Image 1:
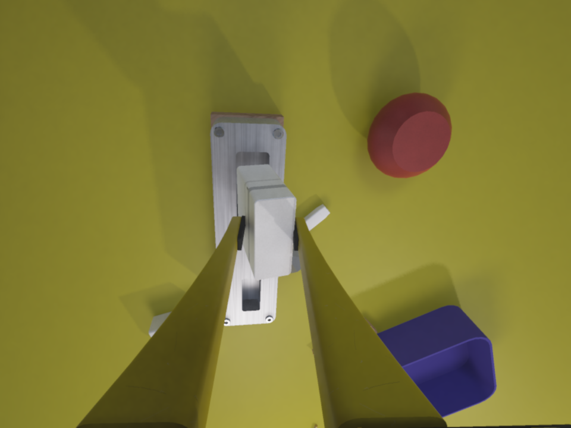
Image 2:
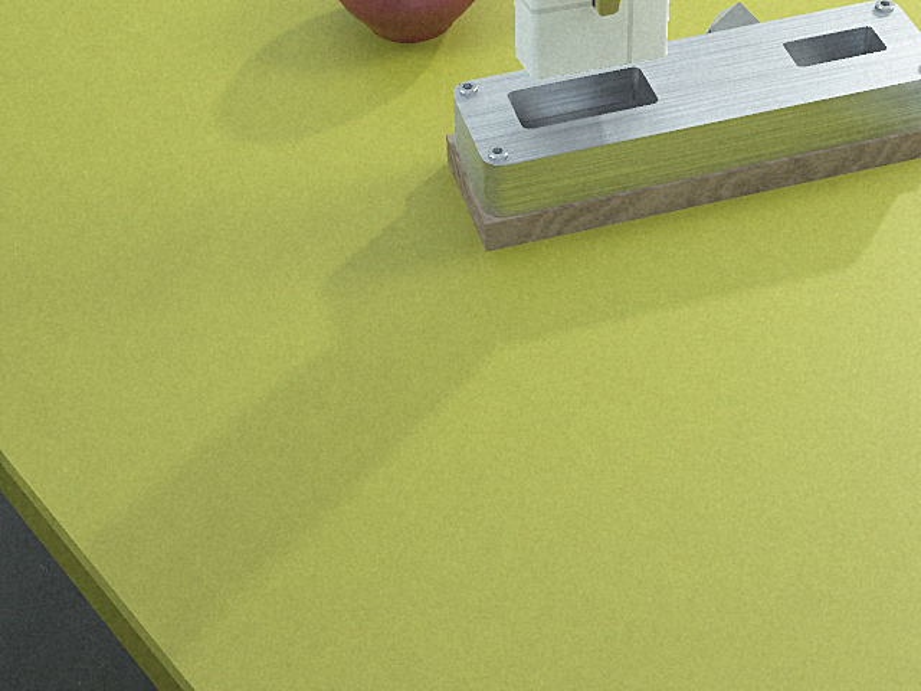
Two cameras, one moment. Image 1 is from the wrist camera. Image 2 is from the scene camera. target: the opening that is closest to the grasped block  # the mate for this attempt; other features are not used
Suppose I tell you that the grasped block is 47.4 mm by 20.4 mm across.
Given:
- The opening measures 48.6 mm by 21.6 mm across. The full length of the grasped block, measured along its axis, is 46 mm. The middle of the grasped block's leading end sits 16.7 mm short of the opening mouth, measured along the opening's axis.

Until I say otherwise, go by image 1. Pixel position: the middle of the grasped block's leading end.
(253, 201)
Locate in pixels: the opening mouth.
(252, 187)
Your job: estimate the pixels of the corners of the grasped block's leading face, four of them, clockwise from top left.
(236, 166), (270, 163), (268, 231), (238, 234)
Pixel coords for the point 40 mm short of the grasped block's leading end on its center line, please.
(271, 234)
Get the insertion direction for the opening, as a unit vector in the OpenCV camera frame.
[-0.14, -0.44, 0.89]
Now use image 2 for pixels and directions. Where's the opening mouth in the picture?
(582, 97)
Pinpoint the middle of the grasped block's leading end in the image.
(590, 56)
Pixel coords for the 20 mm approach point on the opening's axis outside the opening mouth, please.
(583, 49)
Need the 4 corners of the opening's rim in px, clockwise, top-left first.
(505, 92), (638, 65), (660, 102), (523, 130)
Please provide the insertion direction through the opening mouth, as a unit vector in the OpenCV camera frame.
[0.03, 0.69, 0.73]
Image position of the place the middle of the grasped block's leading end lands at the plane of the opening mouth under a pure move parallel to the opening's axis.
(589, 95)
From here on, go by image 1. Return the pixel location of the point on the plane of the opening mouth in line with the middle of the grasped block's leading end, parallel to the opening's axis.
(252, 191)
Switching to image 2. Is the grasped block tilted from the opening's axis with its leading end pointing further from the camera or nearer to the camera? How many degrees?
nearer, 10°
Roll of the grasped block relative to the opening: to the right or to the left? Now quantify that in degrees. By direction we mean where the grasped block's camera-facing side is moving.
right, 1°
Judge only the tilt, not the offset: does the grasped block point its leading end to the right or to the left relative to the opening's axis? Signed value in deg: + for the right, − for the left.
1
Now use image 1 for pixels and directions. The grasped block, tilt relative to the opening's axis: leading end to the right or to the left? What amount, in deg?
left, 9°
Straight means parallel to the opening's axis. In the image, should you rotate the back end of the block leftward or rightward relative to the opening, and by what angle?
Leftward, 9°
